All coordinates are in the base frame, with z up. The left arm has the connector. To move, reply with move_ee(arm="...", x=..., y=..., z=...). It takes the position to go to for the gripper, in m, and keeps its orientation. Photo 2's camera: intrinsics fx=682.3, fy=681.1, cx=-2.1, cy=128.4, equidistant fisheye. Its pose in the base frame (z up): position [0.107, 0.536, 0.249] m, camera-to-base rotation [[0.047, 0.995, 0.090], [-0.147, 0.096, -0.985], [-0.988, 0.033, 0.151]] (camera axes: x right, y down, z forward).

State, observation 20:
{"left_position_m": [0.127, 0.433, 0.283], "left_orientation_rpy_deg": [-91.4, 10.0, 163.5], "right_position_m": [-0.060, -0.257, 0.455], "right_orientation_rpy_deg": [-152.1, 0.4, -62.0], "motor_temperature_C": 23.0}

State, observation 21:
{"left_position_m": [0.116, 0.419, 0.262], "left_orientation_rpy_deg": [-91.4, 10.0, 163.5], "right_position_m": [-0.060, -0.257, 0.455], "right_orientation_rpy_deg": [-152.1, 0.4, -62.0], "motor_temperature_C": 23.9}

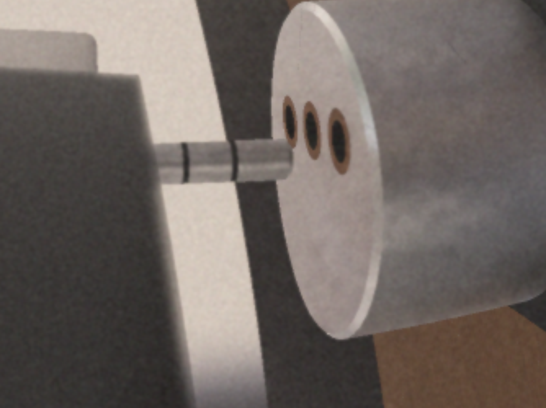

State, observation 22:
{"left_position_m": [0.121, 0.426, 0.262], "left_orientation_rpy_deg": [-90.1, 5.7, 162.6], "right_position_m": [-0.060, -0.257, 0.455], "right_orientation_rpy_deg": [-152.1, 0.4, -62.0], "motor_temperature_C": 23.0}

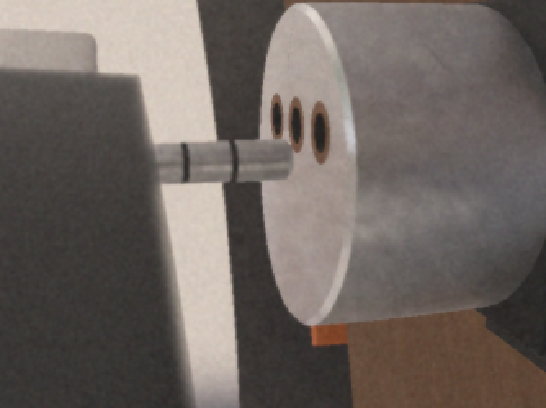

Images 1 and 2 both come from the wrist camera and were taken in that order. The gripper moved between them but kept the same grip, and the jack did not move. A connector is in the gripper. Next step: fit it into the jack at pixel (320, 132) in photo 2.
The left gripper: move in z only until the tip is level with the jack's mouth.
move_ee(arm="left", x=0.121, y=0.426, z=0.254)
